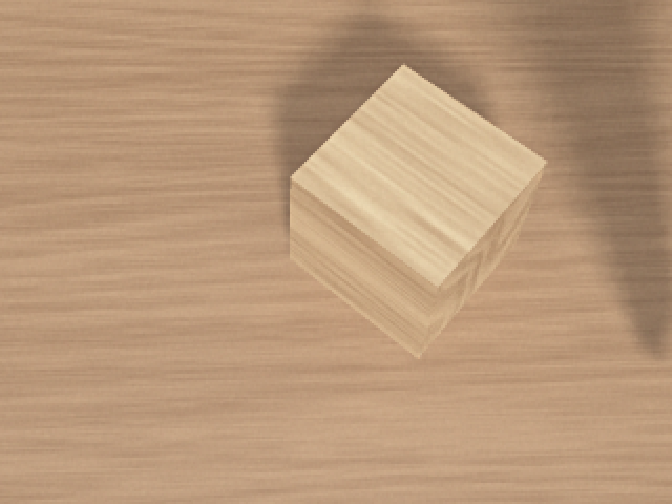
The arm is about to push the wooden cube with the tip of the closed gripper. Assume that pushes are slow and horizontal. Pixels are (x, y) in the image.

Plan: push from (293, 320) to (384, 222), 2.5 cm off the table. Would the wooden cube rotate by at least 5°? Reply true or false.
false
